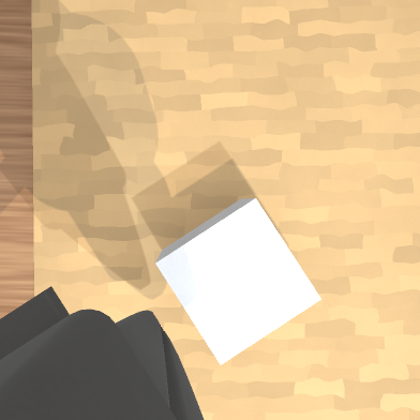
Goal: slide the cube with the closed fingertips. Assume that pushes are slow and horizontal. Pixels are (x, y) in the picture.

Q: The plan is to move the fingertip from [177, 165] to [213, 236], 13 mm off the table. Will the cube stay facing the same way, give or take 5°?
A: Yes
